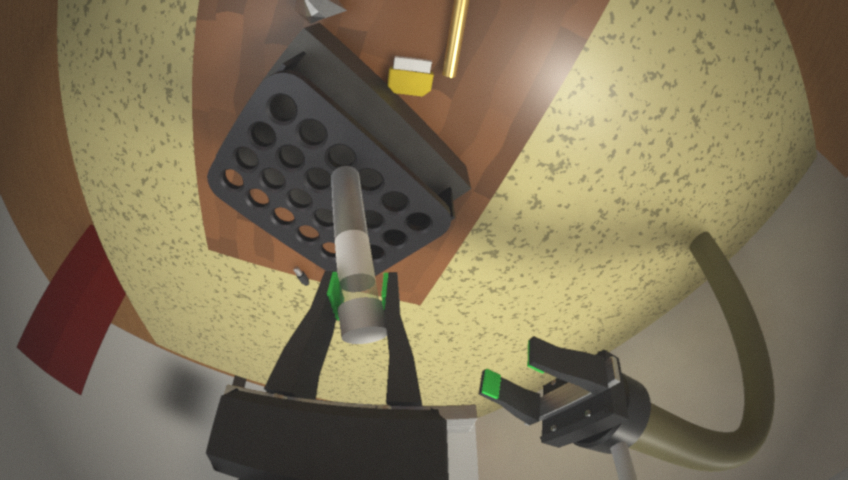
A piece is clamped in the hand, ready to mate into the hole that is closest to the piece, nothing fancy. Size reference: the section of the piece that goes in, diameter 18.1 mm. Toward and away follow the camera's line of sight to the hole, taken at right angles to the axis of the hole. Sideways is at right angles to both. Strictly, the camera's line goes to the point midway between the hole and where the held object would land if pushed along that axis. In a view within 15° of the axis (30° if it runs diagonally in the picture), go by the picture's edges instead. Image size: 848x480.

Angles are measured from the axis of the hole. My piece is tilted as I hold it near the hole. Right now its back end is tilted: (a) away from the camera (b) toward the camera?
a
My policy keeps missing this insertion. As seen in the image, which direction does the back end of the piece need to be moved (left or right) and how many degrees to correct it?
Left, 16.0 degrees
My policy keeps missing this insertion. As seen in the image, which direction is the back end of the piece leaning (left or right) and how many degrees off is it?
Right, 16.0 degrees
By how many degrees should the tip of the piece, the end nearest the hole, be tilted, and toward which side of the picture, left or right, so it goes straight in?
16.0° to the right
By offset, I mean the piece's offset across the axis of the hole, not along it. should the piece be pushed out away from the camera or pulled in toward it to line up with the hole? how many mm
pulled in toward the camera, 4.4 mm
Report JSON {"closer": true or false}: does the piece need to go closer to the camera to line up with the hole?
{"closer": true}
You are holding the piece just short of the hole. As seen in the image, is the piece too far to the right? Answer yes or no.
Yes
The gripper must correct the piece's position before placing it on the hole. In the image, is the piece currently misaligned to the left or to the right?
To the right
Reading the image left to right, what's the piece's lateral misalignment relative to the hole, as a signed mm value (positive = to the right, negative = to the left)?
+7.0 mm
